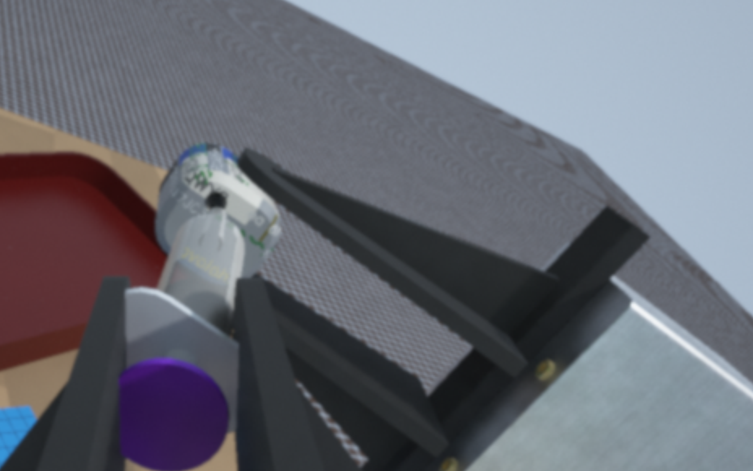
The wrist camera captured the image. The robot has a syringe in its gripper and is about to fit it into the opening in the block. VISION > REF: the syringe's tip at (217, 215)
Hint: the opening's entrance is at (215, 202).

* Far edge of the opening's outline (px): (216, 213)
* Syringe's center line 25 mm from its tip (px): (206, 257)
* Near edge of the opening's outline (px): (214, 191)
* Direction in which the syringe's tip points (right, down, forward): [0.11, -0.44, 0.89]
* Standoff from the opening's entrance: 9.1 mm
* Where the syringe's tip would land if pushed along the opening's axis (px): (216, 202)
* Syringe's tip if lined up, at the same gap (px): (217, 215)
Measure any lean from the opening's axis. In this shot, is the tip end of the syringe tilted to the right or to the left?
It's tilted to the right.
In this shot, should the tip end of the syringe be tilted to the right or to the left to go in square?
It should be tilted to the left.
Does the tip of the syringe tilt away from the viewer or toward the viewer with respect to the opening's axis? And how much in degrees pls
0.9° away
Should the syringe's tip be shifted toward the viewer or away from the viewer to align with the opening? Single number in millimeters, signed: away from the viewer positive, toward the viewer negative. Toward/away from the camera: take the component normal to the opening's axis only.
-0.1
